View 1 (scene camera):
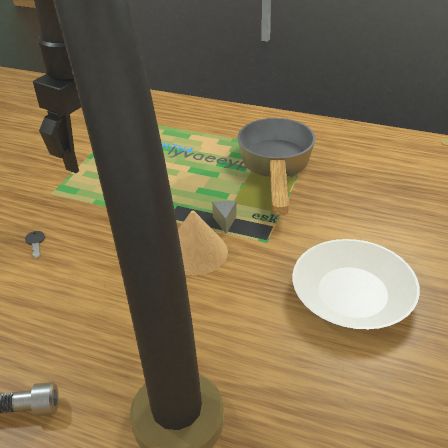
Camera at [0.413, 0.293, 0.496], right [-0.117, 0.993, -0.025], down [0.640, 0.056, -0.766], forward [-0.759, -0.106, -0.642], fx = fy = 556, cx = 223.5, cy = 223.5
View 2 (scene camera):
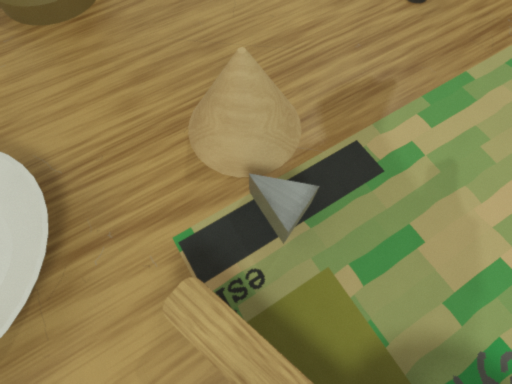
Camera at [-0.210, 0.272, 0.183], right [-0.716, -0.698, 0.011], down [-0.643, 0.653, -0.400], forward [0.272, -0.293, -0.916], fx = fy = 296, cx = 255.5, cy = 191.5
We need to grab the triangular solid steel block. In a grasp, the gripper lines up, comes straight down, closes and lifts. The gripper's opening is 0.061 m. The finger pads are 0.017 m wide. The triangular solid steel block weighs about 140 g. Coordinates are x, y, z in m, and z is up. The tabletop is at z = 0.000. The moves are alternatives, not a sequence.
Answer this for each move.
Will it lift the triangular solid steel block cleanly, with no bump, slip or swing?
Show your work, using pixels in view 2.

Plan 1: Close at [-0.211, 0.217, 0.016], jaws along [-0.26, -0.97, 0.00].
Open fingertips: [276, 273] and [363, 219]
Their height above the table: 0.016 m
Way in: clear.
Between the pads: nothing. They close 0.006 m to the side of it.
Answer: No.

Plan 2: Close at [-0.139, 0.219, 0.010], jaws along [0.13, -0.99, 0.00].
Open fingertips: [201, 210] and [260, 143]
Their height above the table: 0.010 m
Way in: a finger hits the cone at [255, 92].
Answer: No.

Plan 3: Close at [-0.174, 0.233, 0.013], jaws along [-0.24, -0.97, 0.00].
Open fingertips: [209, 249] and [296, 198]
Their height above the table: 0.013 m
Way in: a finger hits the triangular solid steel block at [294, 182].
Answer: No.
